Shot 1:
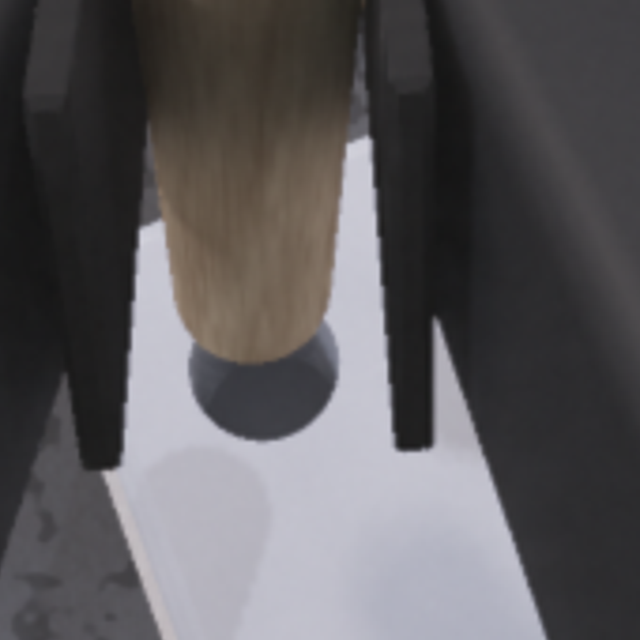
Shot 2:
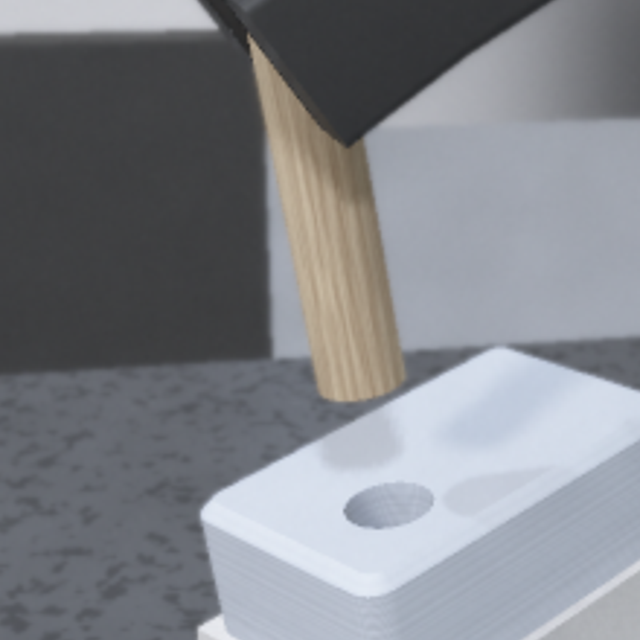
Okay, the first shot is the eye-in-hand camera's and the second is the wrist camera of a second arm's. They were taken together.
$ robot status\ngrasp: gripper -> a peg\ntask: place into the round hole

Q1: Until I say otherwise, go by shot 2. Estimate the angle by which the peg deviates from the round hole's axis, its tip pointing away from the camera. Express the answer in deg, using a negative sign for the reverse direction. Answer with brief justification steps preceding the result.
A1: Tip at [361, 382]
30 mm back along its center line: [316, 138]
If it were straight, that would be at [321, 141]
The difference has a component of 3.3 px away from the camera
At about 2.72 px/mm, that's 3.3 / 2.72 = 1.2 mm
Its back end leans asin(1.2 / 30) = 2° that way, so its tip points toward the camera
Answer: -2
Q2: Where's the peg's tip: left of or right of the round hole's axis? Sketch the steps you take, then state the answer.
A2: Tip at [361, 382], round hole at [389, 504]
Gap along the axis ≈ 17.1 mm
Pushed straight in, it lands at [382, 506]
Its miss has a component of 6.4 px left
Scale that way ≈ 8.18 px/mm
Offset = 6.4 / 8.18 = 0.8 mm
Answer: Left
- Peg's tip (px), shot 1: [252, 284]
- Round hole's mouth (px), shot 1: [264, 364]
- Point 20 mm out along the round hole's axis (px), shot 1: [250, 283]
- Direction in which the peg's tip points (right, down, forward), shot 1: [-0.07, 0.49, 0.87]
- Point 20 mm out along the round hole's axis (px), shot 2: [364, 358]
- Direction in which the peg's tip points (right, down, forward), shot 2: [0.13, 0.91, 0.40]
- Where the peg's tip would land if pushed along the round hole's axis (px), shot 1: [264, 353]
